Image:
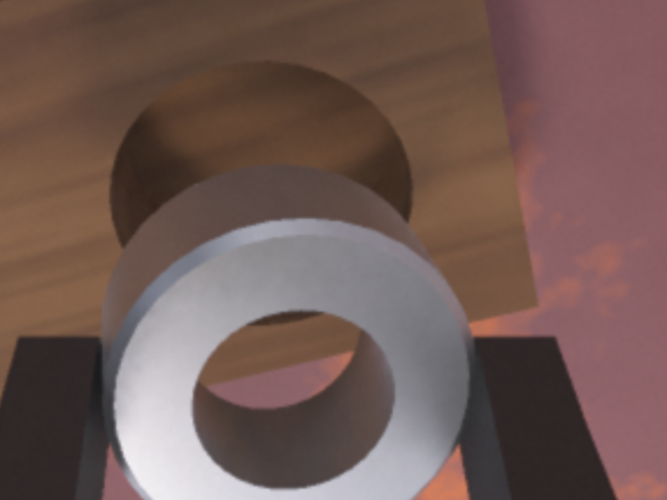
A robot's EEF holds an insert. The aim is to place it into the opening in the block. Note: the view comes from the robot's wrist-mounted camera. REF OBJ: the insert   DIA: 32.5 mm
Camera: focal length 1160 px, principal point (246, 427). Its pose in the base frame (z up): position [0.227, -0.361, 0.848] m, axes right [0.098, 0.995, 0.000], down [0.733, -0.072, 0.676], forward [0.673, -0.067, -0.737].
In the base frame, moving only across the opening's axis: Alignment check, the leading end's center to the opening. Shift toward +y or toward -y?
-y

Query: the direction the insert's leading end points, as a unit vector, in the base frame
[0.19, -0.14, -0.97]

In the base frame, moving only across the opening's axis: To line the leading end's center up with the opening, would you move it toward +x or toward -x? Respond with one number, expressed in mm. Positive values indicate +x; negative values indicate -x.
-1.6

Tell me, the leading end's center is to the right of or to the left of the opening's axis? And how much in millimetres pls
0.8 mm right

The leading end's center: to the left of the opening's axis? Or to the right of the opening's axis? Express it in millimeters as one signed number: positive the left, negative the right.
-0.8

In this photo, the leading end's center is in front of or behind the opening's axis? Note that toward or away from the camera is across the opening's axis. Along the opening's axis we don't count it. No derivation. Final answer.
behind

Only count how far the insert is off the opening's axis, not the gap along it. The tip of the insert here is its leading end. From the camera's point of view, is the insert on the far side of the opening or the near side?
The far side

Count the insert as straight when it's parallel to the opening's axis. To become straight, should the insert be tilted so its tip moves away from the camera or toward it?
It should be tilted so its tip moves toward the camera.

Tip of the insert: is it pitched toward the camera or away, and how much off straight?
Away, 12°

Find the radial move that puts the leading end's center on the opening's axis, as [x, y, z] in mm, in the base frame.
[-1.6, -0.6, 0.0]

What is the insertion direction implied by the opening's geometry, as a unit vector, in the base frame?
[0.00, 0.00, -1.00]

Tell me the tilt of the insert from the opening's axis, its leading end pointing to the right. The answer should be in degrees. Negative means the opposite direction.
-7

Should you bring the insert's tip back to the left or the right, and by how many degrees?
The right, 7°

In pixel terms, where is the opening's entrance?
(260, 204)

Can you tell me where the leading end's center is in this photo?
(271, 329)

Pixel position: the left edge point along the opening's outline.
(110, 208)

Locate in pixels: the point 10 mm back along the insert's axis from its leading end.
(286, 377)

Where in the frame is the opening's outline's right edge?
(412, 201)

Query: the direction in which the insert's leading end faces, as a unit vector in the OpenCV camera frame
[-0.12, -0.51, 0.85]

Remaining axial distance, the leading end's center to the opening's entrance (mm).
19.8 mm

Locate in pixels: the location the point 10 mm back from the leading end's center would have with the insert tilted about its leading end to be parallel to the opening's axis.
(272, 397)

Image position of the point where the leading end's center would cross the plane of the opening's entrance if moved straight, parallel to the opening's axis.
(268, 217)
